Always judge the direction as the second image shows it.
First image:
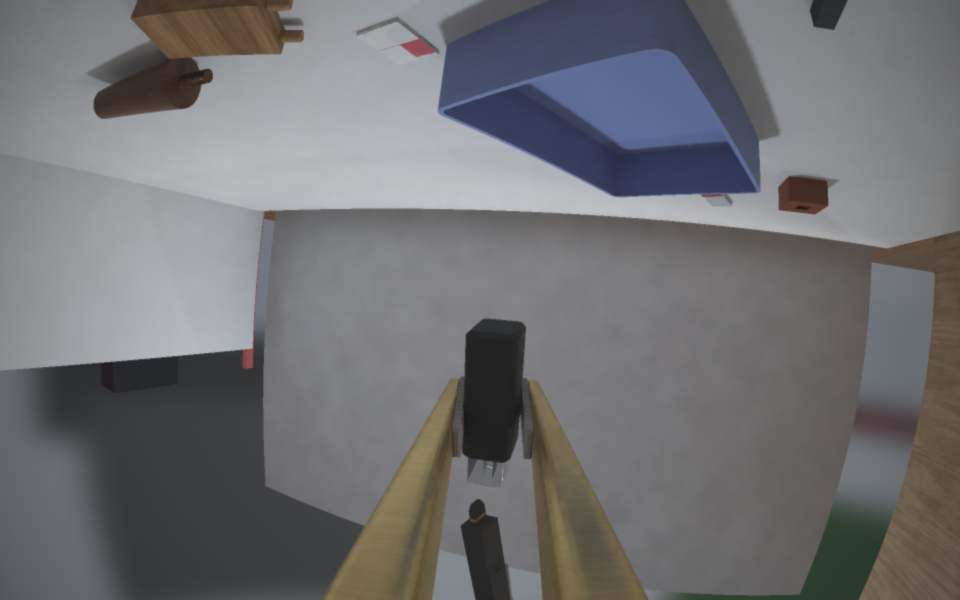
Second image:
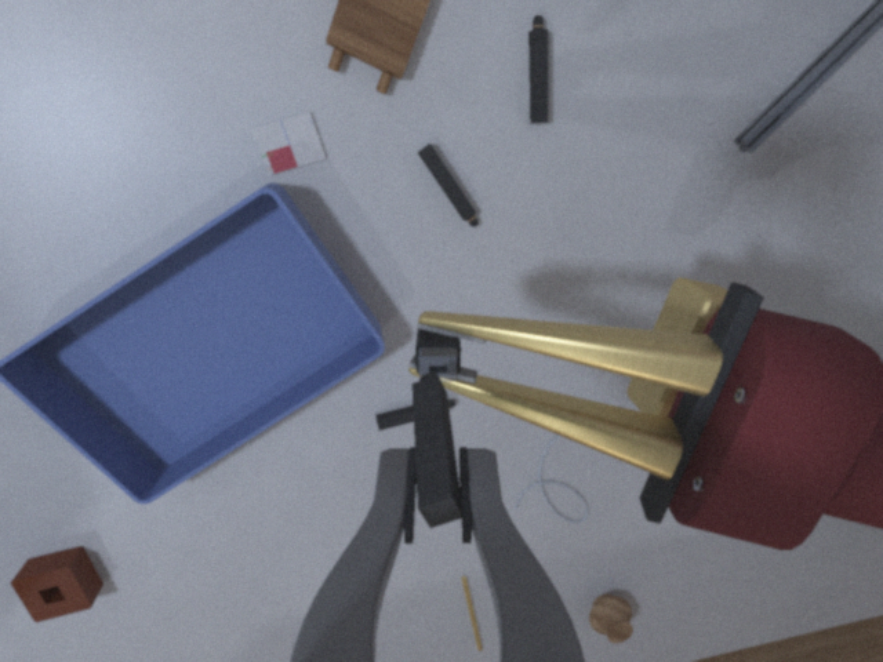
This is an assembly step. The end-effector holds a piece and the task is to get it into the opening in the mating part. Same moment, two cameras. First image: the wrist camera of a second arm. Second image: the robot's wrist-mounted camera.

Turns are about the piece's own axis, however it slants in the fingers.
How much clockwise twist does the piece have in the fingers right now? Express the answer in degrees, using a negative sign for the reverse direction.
-22
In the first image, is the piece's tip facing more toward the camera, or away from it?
Toward
